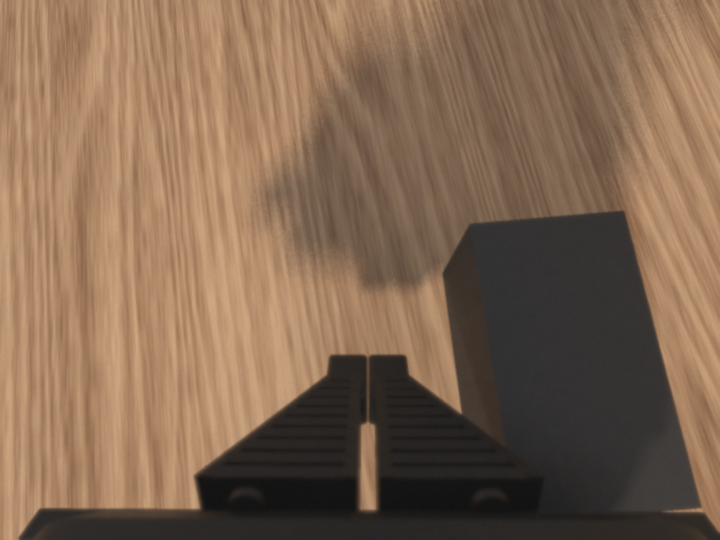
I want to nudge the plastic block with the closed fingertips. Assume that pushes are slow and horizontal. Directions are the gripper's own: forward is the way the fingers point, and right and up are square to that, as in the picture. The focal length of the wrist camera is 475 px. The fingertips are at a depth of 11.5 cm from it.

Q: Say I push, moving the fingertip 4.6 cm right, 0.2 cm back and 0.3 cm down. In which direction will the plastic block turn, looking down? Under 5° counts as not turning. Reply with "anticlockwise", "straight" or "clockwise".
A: anticlockwise
